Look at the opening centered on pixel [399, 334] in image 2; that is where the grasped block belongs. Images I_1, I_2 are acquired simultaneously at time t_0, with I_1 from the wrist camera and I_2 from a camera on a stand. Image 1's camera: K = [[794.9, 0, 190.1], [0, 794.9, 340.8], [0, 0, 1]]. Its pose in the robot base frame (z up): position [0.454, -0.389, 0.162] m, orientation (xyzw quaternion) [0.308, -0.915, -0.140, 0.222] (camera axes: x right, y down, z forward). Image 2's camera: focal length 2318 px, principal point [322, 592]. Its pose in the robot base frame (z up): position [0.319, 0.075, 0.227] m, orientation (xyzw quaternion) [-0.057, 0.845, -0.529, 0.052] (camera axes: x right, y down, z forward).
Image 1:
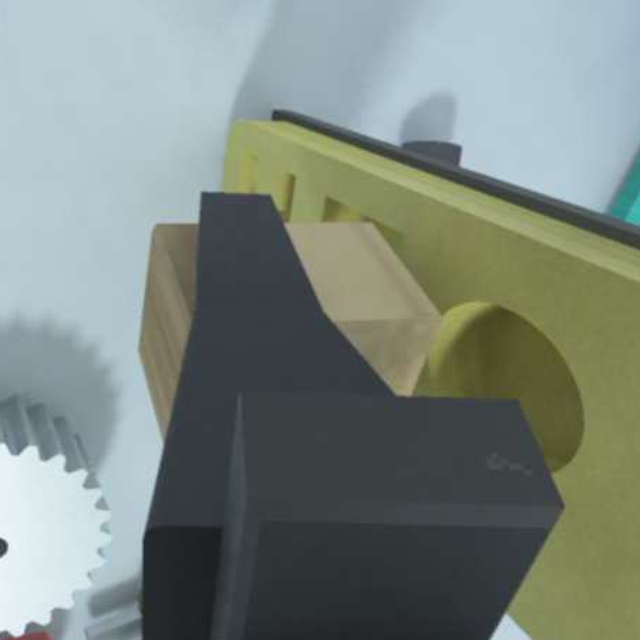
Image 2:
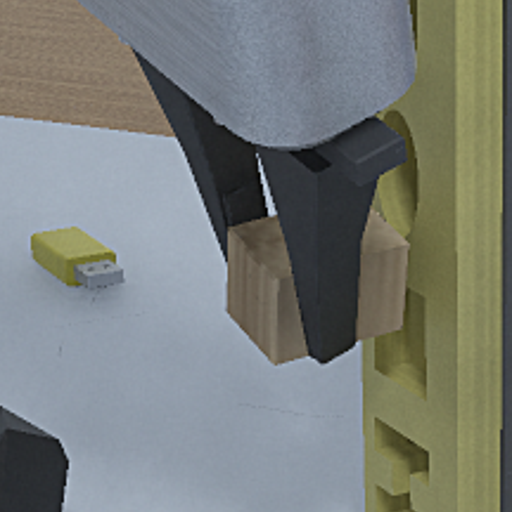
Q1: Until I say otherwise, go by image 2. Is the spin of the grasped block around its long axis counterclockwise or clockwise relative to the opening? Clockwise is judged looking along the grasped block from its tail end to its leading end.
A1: clockwise
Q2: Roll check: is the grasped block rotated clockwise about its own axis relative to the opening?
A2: yes
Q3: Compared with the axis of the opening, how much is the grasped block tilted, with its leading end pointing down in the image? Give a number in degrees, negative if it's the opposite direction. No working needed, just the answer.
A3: -5
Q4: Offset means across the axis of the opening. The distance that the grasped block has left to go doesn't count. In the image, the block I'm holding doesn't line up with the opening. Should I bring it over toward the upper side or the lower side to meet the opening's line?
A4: lower
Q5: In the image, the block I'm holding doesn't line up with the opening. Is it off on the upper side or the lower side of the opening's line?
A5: upper
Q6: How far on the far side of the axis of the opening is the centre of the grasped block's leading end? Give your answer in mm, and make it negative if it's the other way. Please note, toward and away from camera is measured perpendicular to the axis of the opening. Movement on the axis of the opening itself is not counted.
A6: -6.5
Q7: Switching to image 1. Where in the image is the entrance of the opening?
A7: [348, 286]
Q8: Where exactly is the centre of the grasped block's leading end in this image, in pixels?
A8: [385, 331]
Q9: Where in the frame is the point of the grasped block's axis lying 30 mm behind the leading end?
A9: [172, 339]
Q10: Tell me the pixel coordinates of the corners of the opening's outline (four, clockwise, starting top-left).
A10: [325, 195], [404, 234], [374, 385], [304, 327]
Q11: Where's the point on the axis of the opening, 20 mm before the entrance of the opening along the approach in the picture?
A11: [231, 289]
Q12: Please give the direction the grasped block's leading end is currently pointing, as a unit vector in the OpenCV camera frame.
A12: [0.97, -0.04, 0.26]
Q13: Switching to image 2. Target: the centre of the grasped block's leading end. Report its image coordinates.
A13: [382, 260]
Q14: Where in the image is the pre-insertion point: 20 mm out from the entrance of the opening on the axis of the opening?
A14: [316, 350]
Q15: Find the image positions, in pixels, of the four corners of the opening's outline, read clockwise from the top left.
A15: [372, 268], [425, 297], [426, 401], [374, 369]
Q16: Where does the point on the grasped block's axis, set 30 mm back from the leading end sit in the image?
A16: [257, 295]
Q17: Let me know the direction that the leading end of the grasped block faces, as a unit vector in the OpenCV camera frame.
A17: [0.87, -0.30, 0.39]
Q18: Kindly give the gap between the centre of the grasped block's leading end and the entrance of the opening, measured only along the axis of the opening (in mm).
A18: 4.0 mm
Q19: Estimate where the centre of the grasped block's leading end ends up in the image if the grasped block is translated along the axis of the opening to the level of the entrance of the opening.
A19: [398, 257]
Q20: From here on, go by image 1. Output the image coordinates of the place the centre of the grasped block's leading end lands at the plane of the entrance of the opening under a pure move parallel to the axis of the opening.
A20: [410, 330]
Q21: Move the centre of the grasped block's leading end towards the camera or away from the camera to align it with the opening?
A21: away
